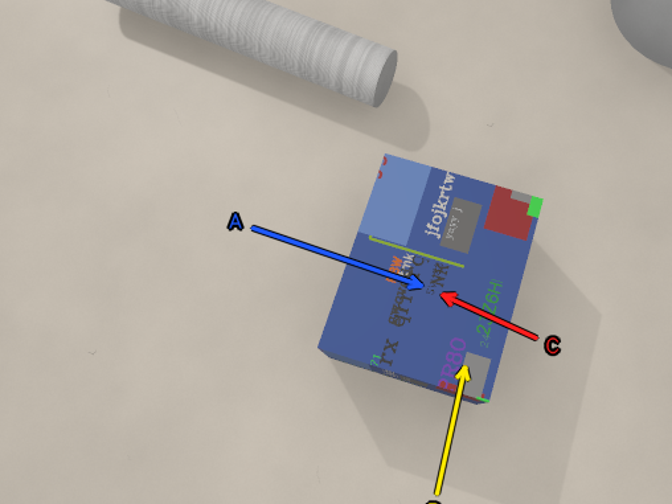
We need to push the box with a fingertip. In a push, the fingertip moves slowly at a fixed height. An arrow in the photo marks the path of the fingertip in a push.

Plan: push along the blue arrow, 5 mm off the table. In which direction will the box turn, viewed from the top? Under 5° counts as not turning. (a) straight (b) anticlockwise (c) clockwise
a

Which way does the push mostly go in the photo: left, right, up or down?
right

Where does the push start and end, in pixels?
From (252, 228) to (420, 285)
